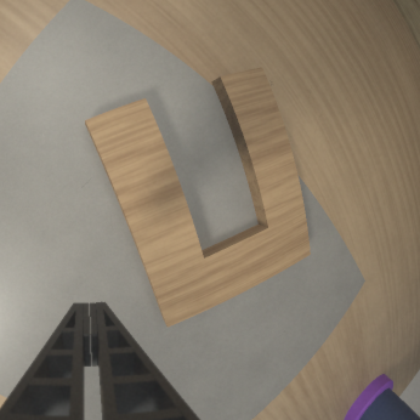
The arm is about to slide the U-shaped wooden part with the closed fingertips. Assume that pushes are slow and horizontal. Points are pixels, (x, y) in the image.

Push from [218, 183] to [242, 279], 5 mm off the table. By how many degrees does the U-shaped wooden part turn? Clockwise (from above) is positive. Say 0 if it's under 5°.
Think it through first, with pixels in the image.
In the image, it goes mostly down.
The center of mass is at [224, 205].
The push's line passes through the center of mass.
Pushing down, through the center of mass, slides it with almost no turn.
Answer: 0
